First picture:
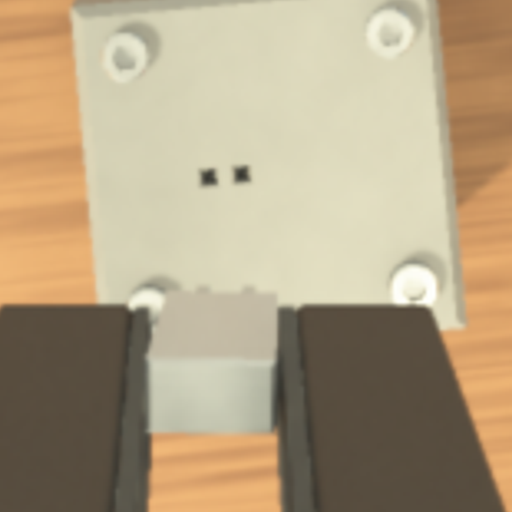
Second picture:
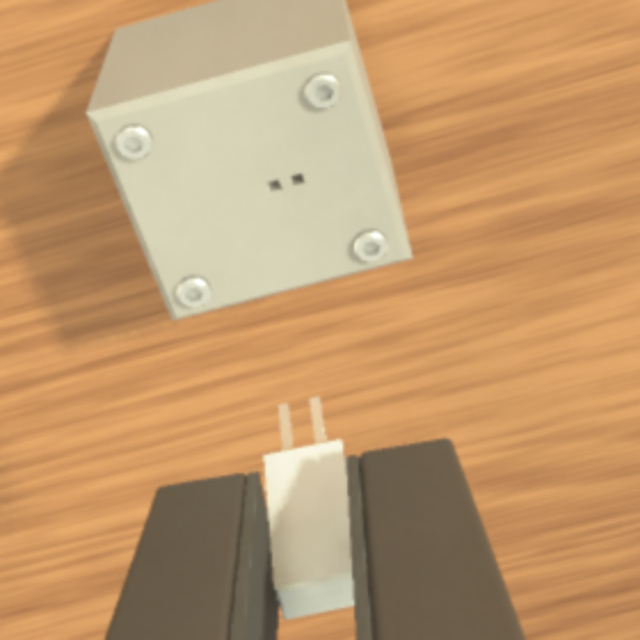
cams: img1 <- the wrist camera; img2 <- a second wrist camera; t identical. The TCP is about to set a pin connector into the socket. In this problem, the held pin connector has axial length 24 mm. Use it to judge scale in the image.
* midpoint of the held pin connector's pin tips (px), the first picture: (226, 292)
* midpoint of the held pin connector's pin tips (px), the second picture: (299, 404)
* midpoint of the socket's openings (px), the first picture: (225, 176)
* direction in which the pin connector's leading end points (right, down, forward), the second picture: [-0.10, -0.46, 0.88]
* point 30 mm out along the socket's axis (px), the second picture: (289, 306)
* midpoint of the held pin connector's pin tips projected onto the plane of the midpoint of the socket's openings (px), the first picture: (223, 151)
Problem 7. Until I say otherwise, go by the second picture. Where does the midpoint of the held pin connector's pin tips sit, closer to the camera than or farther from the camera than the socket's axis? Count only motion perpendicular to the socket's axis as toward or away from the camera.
farther
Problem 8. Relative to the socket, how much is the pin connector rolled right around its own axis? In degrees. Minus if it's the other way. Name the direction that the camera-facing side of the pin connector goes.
5
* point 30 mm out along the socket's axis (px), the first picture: (228, 266)
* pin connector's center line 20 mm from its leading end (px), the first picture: (214, 377)
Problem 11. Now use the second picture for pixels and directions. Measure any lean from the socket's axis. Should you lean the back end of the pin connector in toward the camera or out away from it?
toward
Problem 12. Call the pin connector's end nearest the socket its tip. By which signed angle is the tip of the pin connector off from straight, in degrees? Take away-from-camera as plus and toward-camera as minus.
-3°
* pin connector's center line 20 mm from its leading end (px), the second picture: (318, 560)
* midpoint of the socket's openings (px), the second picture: (285, 183)
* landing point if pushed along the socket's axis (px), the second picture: (290, 198)
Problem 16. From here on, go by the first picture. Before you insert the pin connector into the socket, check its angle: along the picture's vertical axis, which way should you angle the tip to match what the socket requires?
Up
